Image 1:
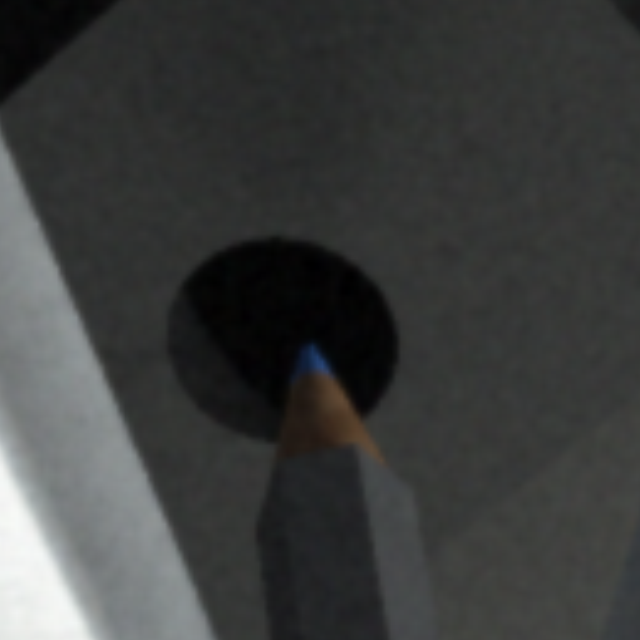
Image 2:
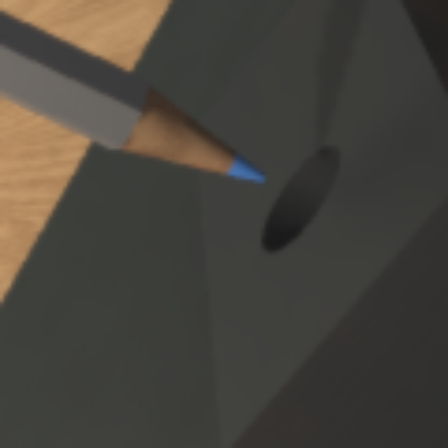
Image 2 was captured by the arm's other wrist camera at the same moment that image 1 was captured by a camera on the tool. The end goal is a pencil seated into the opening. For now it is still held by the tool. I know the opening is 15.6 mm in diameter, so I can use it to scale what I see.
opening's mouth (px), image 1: (282, 342)
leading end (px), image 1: (308, 352)
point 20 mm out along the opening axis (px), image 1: (265, 494)
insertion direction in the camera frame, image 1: [-0.06, -0.63, 0.77]
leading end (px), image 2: (263, 178)
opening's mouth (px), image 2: (300, 198)
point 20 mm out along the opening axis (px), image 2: (165, 106)
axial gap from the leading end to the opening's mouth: 6.1 mm
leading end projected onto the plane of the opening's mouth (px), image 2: (305, 206)
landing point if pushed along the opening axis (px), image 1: (313, 308)

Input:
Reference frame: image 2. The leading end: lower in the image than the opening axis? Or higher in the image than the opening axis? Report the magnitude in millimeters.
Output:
0.5 mm lower

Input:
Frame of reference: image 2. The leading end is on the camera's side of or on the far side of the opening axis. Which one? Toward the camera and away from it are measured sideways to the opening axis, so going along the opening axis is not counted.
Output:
camera's side

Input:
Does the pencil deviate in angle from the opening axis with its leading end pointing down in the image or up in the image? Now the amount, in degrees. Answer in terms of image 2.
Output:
9° up

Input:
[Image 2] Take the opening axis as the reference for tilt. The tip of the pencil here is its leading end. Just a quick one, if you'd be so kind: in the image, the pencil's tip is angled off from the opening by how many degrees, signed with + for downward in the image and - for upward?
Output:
-9°
